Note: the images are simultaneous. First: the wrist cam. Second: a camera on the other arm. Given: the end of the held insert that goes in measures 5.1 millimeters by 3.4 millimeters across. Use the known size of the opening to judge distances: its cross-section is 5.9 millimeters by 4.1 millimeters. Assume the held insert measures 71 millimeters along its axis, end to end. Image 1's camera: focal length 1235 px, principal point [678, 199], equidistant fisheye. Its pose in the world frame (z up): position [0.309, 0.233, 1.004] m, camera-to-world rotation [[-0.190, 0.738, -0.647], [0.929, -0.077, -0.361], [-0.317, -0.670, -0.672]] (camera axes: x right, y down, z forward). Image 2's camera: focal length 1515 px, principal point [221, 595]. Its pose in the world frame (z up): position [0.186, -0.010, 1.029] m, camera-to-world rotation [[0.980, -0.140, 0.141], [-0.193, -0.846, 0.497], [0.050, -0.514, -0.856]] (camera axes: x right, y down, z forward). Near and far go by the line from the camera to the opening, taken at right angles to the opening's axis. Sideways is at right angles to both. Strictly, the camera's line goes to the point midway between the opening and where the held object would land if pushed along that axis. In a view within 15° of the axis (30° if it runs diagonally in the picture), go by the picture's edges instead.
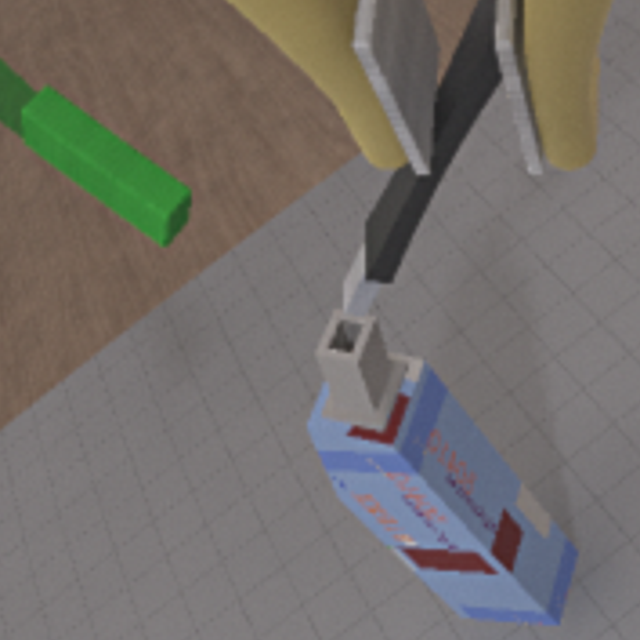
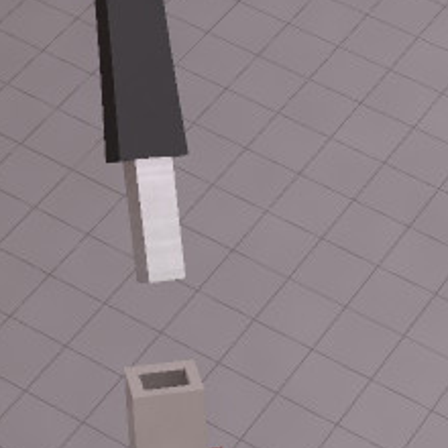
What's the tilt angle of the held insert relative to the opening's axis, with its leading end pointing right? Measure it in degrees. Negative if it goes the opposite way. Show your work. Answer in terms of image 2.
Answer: Leading end at [161, 280]
30 mm back along its center line: [132, 29]
If it were straight, that would be at [149, 41]
The difference has a component of 17.3 px left
At about 8.55 px/mm, that's 17.3 / 8.55 = 2.0 mm
Its tail end leans asin(2.0 / 30) = 4° that way, so its leading end points right
=> 4

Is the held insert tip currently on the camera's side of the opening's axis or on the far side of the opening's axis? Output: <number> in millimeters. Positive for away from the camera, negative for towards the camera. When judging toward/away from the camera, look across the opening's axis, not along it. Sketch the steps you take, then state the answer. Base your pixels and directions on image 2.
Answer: Image 2: leading end at [161, 280], opening at [163, 378]
Image 1: leading end at [353, 301], opening at [345, 335]
Let g be the gap along the axis, d the offset away from image 2's camera, and s the offset to the right in image 2
s ≈ 0.3 mm
In image 2 it looks 12.2 mm out along the axis: 0.85 g + 0.52 d = 12.2
In image 1 it looks 4.5 mm out along the axis: 0.61 g - 0.56 d - 0.57 s = 4.5
Solving: g = 11.7 mm, d = 4.4 mm
=> 4.4

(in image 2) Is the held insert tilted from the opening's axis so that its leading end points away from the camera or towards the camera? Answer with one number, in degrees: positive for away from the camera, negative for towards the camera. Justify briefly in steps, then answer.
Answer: If it were straight, the held insert would be seen about 62° from end-on
It's seen about 88° from end-on
Its tail end leans 88 - 62 = 26° away from the camera, so its leading end points towards the camera
=> -26

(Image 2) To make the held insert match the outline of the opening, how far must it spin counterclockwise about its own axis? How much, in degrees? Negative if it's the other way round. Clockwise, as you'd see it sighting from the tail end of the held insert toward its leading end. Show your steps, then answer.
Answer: Across its leading end, its midline runs from [143, 283] to [179, 278]
Matched to the opening, that would run from [141, 283] to [181, 278]
So it's rolled about 21° counterclockwise
=> -21
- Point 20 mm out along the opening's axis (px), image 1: [319, 257]
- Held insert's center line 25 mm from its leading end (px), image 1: [397, 216]
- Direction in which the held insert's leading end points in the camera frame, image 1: [-0.45, 0.53, 0.73]
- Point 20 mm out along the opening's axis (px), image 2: [156, 235]
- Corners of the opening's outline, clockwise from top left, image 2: [138, 372], [183, 367], [189, 383], [143, 389]
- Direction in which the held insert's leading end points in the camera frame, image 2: [0.11, 0.96, 0.24]
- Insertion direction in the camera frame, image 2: [0.02, 0.77, 0.64]
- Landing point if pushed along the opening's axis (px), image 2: [165, 361]
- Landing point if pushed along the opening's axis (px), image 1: [367, 344]
